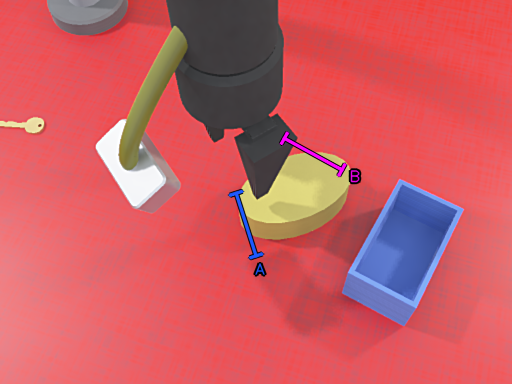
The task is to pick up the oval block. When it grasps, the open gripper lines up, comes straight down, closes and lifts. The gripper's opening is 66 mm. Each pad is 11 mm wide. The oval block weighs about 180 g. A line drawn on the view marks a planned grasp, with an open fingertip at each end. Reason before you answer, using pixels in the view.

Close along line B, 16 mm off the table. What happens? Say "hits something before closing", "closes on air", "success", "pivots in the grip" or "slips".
Open fingertips: (284, 138) and (341, 169)
Way in: a finger hits the oval block at (346, 165).
Answer: hits something before closing
